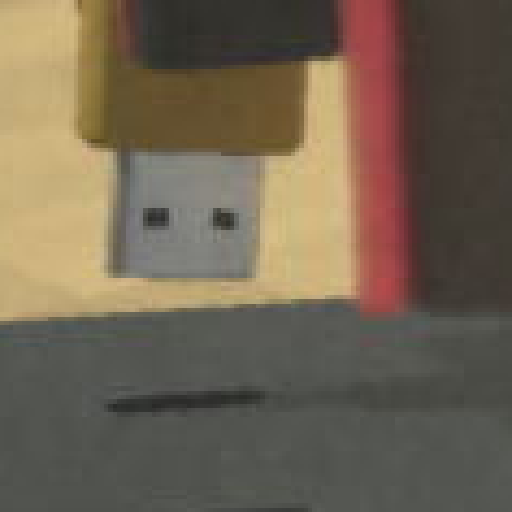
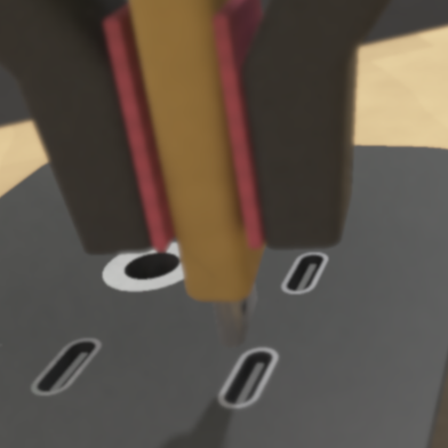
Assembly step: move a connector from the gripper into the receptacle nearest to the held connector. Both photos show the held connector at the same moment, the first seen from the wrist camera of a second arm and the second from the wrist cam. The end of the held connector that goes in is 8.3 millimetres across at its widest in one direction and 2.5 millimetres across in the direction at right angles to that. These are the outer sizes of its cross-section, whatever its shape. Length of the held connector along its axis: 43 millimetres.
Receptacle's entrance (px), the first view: (187, 402)
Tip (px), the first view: (181, 276)
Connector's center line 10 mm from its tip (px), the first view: (191, 90)
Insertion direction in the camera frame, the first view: [0.03, 0.97, 0.24]
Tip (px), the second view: (239, 320)
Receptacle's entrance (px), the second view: (249, 376)
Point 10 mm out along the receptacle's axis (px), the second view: (234, 295)
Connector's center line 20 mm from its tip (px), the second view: (211, 144)
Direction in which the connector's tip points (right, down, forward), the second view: [-0.02, 0.82, 0.57]
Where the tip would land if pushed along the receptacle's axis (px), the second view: (249, 377)
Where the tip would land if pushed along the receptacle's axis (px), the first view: (188, 402)
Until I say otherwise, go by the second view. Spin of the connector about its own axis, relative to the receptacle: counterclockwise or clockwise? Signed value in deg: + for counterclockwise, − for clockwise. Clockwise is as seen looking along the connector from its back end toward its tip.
+8
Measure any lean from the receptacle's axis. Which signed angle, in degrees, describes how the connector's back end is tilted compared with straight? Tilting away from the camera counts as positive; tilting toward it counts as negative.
-7°
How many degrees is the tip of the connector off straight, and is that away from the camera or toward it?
7°, away from the camera
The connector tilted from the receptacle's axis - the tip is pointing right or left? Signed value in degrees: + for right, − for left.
-1
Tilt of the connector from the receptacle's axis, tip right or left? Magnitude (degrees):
1° left
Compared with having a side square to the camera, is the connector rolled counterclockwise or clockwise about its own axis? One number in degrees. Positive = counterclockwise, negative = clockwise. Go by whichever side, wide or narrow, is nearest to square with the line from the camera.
-17
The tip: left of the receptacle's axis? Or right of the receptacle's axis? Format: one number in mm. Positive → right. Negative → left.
0.0
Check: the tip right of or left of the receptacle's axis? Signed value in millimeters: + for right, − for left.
0.0
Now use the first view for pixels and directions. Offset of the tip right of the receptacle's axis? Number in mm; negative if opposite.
+0.1
